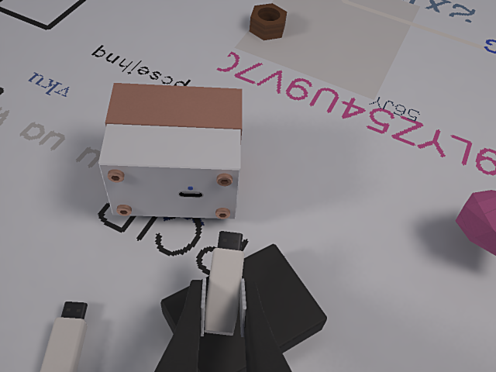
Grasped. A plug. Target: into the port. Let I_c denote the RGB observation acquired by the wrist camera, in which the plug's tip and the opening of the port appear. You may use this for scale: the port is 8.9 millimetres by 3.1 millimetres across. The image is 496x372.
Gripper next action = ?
Swing the plug's tail end 5 deg right and 12 deg closer to the camera, pivoting on its tip. Move the plug 15 mm left and 7 mm farther from the camera. Then guide it straight in.
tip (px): [231, 232]
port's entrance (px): [190, 194]
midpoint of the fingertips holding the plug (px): [222, 291]
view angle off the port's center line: 55 deg
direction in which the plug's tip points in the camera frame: [0.10, -0.91, 0.40]
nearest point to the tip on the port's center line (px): [187, 240]
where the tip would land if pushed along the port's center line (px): [231, 186]
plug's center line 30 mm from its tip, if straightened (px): [230, 314]
